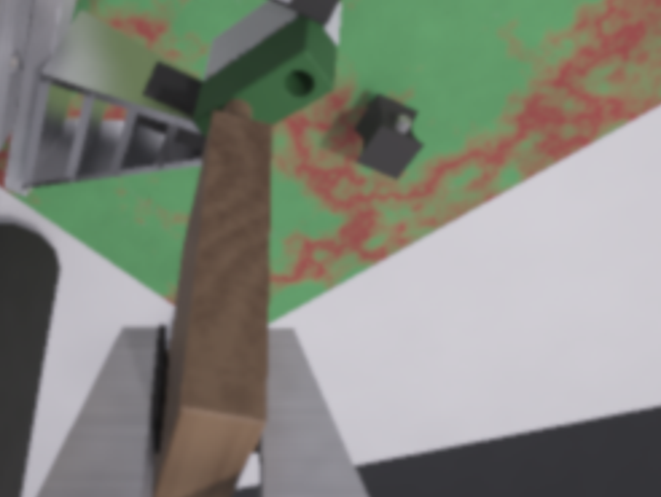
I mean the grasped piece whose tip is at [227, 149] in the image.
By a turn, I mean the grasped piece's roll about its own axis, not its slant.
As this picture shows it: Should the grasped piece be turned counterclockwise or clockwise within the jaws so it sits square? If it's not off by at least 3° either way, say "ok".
Counterclockwise
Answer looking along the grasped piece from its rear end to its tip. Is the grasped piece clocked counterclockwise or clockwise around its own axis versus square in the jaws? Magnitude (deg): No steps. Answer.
Clockwise, 12.4°
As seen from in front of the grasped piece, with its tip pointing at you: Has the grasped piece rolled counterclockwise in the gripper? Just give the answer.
Yes
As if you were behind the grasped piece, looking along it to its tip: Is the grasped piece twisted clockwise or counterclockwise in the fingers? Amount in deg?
Clockwise, 12.4°
